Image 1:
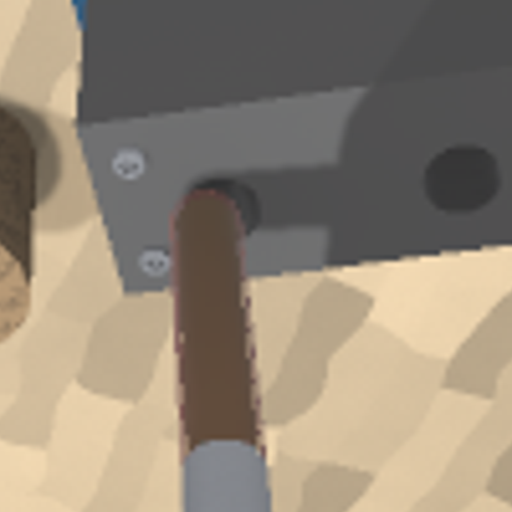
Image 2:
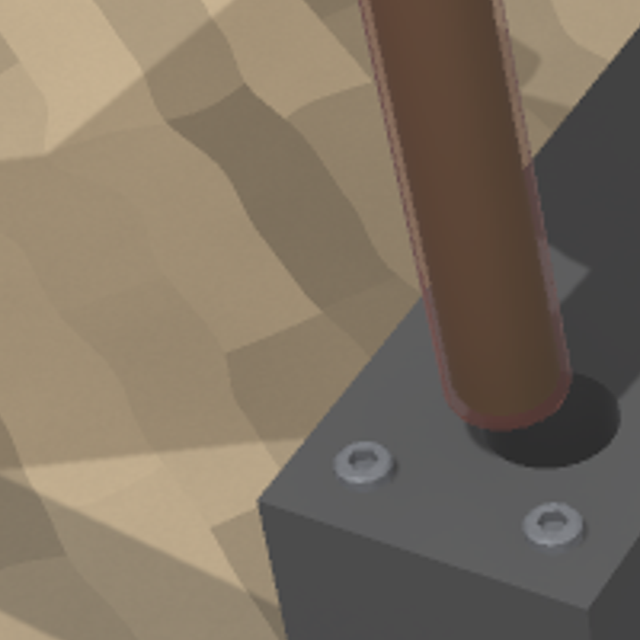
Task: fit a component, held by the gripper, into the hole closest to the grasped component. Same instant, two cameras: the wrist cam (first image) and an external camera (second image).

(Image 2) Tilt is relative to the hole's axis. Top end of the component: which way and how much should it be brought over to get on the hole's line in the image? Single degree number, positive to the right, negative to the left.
3°
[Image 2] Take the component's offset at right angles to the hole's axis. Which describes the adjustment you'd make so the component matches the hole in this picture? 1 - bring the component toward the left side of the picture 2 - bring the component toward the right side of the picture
2
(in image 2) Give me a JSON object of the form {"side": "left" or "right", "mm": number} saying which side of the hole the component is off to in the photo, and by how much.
{"side": "left", "mm": 3}
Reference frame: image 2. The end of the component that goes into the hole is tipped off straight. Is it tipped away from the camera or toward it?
toward
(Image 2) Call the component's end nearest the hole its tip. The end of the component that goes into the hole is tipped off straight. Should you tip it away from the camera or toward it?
away
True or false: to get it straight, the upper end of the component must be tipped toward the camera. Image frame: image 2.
True
